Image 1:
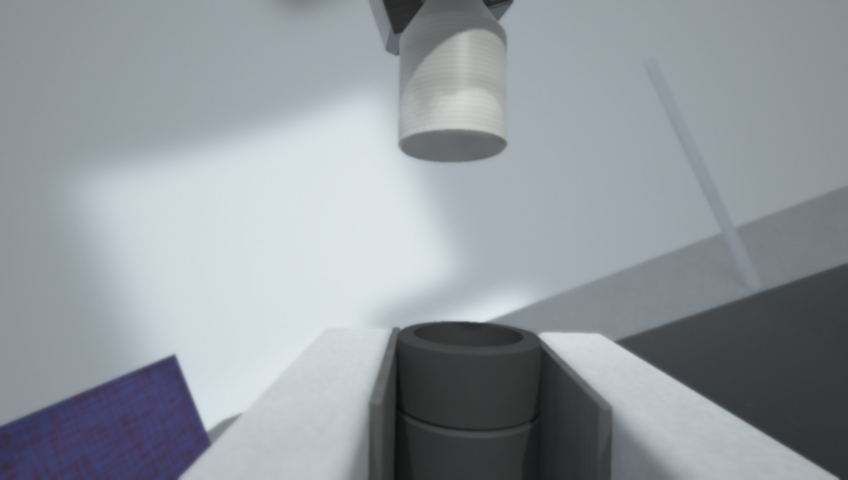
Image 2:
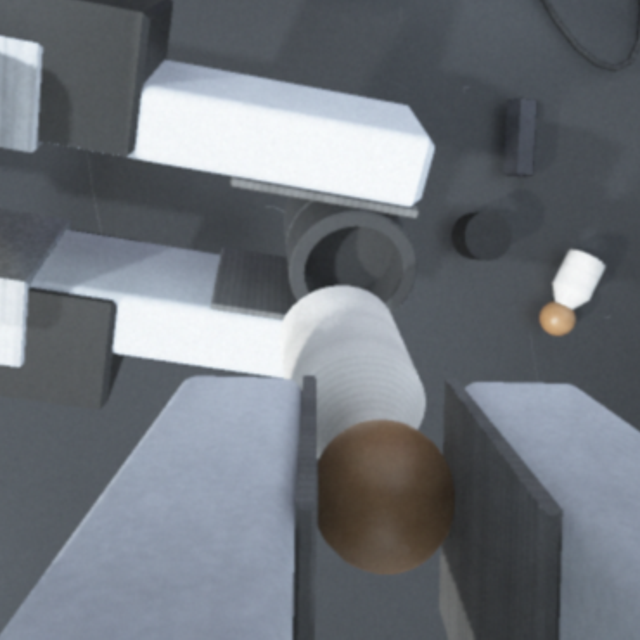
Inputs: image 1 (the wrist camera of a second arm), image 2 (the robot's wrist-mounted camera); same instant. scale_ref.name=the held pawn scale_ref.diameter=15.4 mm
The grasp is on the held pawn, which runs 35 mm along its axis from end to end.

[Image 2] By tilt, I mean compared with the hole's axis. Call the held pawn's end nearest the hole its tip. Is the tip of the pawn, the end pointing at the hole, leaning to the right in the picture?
No

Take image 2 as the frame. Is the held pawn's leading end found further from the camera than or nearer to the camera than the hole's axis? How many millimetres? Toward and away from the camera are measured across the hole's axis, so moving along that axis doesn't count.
5.9 mm nearer

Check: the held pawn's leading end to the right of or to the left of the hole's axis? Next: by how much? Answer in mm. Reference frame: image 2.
4.7 mm left

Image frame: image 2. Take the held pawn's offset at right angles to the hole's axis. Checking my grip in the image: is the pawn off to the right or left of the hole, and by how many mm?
Left, 4.7 mm

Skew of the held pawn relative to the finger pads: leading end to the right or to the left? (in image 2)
left

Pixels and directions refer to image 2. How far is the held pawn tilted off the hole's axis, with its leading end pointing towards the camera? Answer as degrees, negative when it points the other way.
1
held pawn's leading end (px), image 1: (451, 150)
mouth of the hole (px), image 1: (467, 333)
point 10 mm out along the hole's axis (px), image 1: (468, 269)
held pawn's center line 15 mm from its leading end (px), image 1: (452, 48)
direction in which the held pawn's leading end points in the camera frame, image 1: [-0.01, 1.00, -0.07]
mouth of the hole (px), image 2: (353, 271)
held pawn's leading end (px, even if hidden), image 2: (336, 336)
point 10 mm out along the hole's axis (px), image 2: (362, 300)
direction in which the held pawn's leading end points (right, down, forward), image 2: [-0.12, -0.38, 0.92]
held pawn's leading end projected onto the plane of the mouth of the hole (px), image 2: (319, 248)
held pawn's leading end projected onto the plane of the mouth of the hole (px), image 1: (448, 343)
